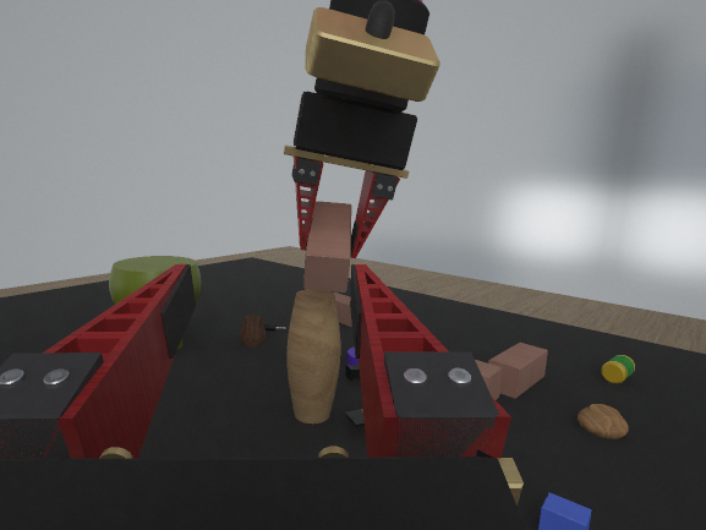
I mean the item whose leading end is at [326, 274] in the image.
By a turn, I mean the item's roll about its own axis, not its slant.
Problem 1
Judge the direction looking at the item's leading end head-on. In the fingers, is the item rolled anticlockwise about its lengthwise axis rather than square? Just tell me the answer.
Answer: yes
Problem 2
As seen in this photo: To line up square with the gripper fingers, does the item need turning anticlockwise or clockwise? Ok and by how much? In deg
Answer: clockwise, 9.9 degrees
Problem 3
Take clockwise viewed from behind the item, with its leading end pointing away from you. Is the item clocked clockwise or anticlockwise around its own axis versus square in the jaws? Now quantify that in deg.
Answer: clockwise, 9.9 degrees
